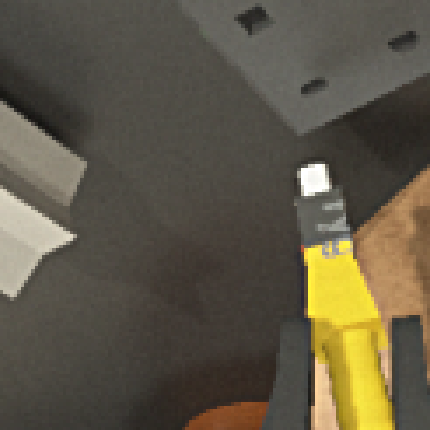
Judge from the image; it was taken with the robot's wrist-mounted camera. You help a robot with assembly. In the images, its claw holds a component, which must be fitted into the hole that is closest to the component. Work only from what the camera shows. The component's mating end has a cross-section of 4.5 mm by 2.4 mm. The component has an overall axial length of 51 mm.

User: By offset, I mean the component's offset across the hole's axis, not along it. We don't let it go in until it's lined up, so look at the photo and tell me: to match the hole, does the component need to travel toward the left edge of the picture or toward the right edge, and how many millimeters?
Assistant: Toward the right edge, 1 mm

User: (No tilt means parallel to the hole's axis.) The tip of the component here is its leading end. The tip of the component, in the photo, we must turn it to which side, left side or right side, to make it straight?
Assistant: right
